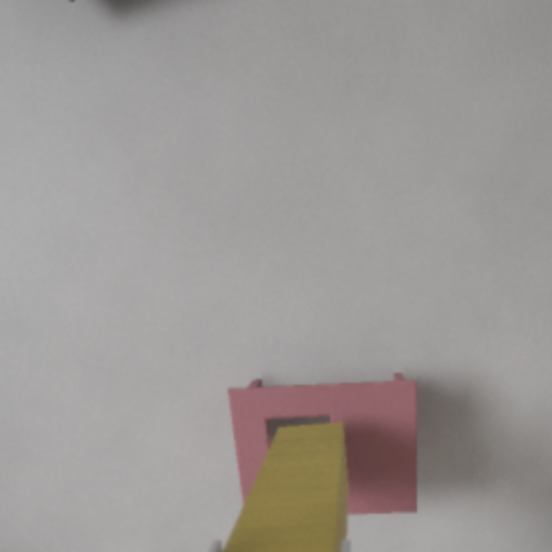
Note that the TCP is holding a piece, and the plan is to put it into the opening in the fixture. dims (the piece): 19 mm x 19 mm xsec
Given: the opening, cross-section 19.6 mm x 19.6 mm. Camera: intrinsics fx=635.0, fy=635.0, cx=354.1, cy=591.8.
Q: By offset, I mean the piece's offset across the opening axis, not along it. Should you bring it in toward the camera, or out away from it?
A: Out away from it
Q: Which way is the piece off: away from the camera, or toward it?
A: toward
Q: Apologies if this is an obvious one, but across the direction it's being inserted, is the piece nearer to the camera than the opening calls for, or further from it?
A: nearer
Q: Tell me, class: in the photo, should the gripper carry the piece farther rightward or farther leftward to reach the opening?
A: It should carry it farther leftward.
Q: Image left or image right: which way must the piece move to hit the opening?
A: Image left
